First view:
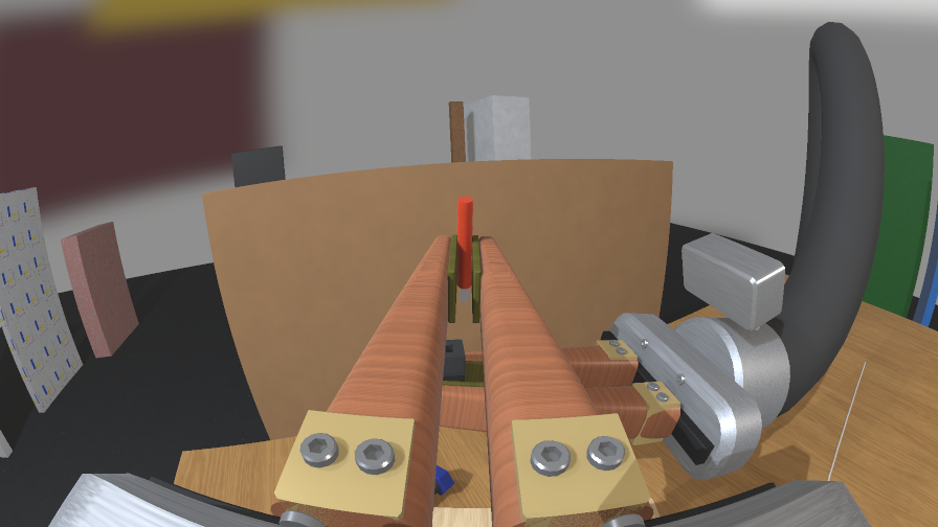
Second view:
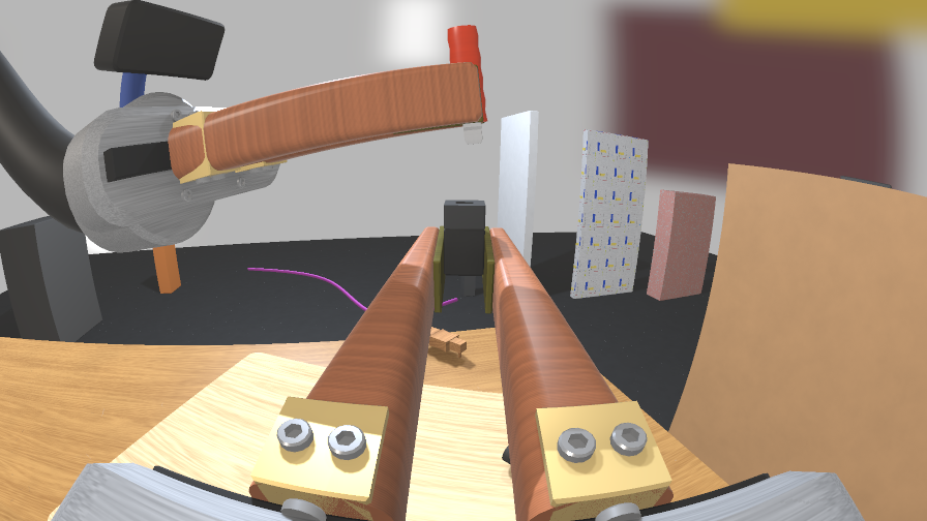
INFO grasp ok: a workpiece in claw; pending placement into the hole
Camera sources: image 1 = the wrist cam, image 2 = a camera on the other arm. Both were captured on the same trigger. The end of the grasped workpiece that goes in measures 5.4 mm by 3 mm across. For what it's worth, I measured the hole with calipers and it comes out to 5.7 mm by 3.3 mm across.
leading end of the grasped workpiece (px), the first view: (464, 298)
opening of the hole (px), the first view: (449, 348)
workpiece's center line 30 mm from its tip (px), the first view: (465, 221)
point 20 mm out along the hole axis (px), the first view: (449, 300)
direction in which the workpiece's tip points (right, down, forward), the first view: [-0.02, 0.91, 0.41]
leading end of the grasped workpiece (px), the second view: (474, 143)
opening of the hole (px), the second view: (464, 202)
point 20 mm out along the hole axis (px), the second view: (465, 142)
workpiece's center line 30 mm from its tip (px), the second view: (464, 50)
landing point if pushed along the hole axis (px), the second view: (473, 205)
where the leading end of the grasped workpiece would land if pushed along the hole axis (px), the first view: (463, 344)
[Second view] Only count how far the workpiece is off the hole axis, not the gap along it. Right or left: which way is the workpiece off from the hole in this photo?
It's off to the right.
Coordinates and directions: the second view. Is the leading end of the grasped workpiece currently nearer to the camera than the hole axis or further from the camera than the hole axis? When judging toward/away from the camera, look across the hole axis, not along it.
nearer
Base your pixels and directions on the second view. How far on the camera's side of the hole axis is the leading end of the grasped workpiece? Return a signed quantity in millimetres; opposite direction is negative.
6
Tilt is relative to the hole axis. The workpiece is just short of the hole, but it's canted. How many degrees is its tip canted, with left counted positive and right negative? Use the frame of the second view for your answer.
-6°
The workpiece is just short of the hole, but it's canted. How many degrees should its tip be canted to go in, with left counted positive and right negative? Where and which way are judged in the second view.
+6°
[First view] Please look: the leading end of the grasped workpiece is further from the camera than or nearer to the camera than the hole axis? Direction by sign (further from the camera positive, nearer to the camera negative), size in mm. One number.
3
